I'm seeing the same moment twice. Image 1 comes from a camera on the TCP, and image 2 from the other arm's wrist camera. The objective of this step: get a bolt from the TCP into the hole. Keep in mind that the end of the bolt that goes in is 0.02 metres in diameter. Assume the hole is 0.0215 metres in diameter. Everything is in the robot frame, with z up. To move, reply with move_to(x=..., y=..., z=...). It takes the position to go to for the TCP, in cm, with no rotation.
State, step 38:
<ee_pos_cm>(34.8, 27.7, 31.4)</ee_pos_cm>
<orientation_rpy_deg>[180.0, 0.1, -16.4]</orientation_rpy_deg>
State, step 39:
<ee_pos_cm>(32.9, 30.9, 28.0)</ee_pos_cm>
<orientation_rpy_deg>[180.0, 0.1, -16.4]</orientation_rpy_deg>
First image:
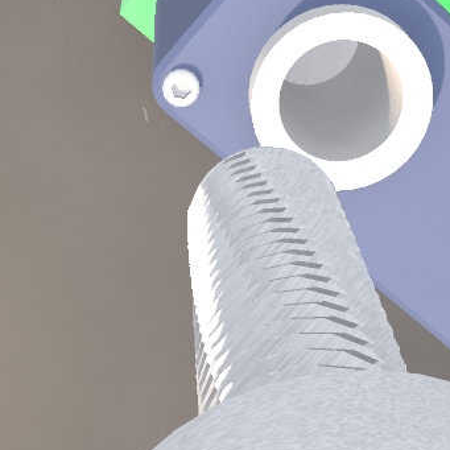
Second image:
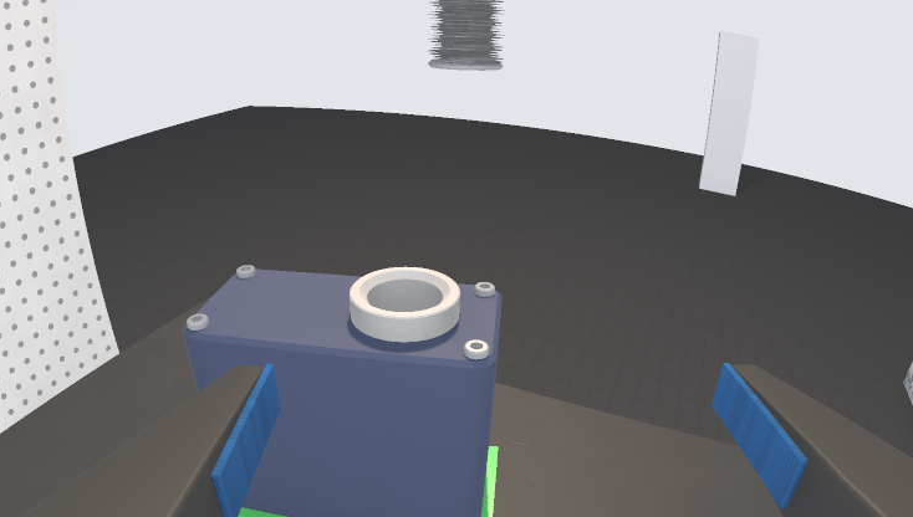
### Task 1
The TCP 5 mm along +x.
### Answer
move_to(x=33.4, y=30.9, z=28.0)
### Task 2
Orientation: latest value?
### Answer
[180.0, 0.1, -16.4]
